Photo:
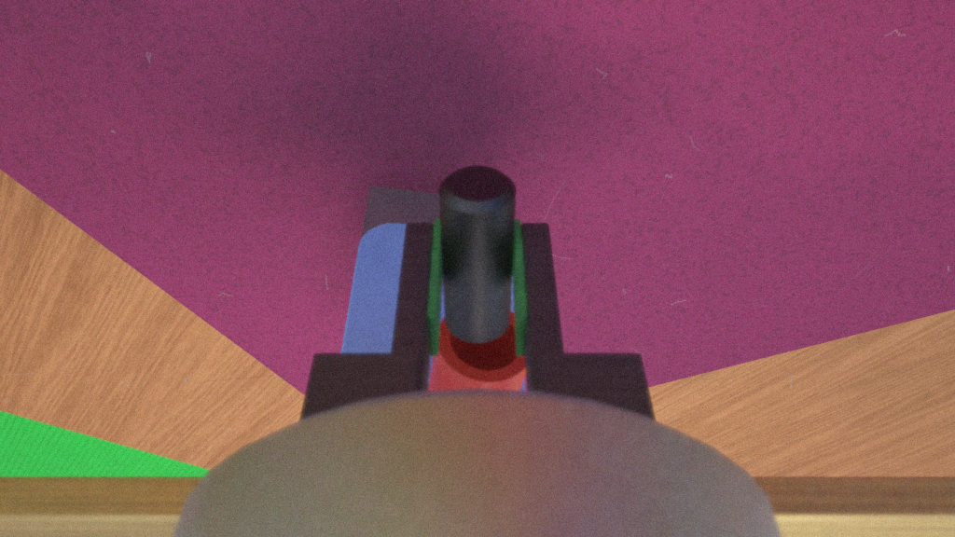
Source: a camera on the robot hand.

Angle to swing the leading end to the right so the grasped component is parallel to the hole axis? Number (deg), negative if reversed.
-9
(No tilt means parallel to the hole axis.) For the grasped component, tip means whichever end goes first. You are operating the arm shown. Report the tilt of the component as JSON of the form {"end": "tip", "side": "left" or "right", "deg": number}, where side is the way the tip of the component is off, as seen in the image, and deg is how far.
{"end": "tip", "side": "right", "deg": 9}
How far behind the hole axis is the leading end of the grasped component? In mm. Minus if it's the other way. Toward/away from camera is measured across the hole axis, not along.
1.6
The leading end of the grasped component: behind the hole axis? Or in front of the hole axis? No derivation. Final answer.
Behind
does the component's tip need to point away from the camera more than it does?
yes
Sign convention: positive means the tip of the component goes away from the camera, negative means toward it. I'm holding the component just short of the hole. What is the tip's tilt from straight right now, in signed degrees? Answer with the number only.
-4
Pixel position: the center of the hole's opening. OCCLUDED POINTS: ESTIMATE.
(485, 340)
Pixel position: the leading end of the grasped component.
(477, 323)
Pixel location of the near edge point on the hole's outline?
(478, 369)
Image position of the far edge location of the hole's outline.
(491, 313)
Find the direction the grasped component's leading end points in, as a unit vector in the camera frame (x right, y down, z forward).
[0.00, 0.73, 0.68]
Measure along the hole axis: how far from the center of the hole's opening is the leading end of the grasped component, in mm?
3.1 mm
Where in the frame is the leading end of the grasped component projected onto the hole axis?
(487, 331)
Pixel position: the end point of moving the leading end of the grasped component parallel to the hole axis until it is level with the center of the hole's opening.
(475, 331)
